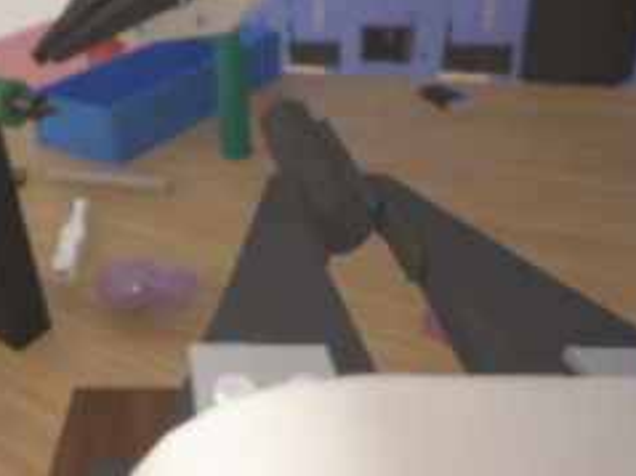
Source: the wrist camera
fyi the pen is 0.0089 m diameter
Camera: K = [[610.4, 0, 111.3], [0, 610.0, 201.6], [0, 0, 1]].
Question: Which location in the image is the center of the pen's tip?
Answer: (55,110)
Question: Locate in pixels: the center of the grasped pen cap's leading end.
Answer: (284,121)
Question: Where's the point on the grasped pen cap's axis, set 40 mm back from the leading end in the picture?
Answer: (332,216)
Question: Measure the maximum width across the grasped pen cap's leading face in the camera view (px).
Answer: 52 px
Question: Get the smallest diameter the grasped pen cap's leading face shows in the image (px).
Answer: 43 px
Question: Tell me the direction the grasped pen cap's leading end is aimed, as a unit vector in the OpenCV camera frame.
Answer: [0.01, -0.55, 0.83]
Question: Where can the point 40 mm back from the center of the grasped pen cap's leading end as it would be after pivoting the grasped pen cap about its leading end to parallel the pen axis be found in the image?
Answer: (468,146)
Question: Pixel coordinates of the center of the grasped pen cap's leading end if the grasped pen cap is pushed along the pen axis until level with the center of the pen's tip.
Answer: (83,94)
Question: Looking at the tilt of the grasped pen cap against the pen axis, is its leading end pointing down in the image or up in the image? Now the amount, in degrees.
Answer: up, 24.8°
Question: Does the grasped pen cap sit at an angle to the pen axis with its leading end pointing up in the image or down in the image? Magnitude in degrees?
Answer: up, 24.8°
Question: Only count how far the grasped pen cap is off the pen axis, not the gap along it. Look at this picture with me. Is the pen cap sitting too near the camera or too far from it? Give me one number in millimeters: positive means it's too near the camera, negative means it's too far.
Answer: -11 mm
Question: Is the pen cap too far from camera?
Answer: Yes
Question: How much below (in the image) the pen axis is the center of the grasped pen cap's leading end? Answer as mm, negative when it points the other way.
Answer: -6
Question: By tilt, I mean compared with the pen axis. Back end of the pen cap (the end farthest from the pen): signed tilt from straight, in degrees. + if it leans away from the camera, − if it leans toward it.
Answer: -44.4°
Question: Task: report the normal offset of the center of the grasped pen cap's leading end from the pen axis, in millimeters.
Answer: 12 mm
